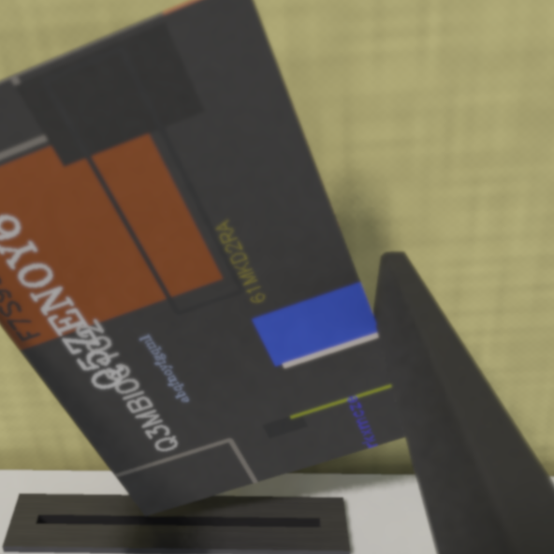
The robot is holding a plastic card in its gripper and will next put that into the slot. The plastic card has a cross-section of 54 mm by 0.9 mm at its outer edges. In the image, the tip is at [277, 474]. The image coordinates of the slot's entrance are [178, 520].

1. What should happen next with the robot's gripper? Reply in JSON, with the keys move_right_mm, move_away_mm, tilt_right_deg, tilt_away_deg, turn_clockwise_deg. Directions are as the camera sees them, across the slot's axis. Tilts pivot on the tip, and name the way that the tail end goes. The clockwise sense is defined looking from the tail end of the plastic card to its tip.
{"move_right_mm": -18.9, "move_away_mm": -0.1, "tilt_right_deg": 22, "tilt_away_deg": 3, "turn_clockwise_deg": 4}

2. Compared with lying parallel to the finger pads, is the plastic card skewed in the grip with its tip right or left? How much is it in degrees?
Right, 22 degrees

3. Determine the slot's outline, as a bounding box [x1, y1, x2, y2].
[36, 514, 319, 527]

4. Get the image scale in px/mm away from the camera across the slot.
4.3

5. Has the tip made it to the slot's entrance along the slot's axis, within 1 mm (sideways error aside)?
No

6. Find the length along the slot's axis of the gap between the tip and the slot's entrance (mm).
12.6 mm

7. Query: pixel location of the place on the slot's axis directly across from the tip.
[175, 476]

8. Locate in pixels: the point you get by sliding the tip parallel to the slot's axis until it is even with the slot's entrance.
[275, 519]

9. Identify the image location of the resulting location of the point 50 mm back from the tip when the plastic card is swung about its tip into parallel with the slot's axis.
[287, 247]
